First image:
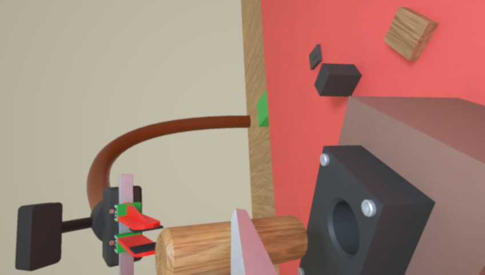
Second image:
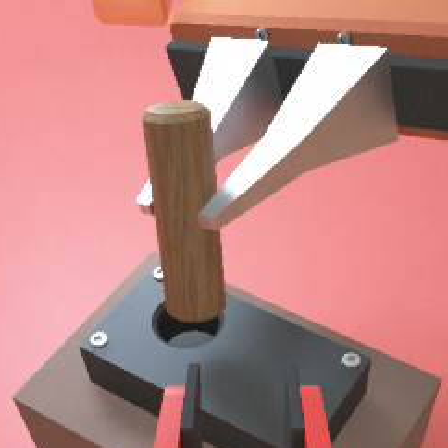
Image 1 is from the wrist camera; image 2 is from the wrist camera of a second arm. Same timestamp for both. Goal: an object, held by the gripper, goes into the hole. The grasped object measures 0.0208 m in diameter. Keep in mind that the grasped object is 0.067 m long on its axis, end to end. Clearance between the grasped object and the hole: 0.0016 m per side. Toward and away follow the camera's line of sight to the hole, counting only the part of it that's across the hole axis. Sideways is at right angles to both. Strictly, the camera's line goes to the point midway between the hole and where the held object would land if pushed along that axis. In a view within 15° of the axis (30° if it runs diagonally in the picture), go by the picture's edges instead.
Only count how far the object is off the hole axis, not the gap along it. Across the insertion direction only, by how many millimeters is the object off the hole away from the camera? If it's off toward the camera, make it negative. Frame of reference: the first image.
+13 mm
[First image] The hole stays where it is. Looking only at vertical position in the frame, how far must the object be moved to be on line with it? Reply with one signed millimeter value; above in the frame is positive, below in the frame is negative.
+2 mm
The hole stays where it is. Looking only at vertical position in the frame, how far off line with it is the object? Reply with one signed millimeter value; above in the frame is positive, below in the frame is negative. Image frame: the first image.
-2 mm
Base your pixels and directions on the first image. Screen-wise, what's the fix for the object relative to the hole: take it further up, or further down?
Take it further up on the screen.
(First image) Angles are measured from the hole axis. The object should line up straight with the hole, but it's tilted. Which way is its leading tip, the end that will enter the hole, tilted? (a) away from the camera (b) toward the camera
a
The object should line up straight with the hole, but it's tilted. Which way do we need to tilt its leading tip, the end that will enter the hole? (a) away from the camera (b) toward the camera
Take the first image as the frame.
b
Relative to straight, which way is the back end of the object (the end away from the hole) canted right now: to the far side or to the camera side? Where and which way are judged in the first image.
Camera side
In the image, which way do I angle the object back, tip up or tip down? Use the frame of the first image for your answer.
Tip down
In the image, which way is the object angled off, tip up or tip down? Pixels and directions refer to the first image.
Tip up
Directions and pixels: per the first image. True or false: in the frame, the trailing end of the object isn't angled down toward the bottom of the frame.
False
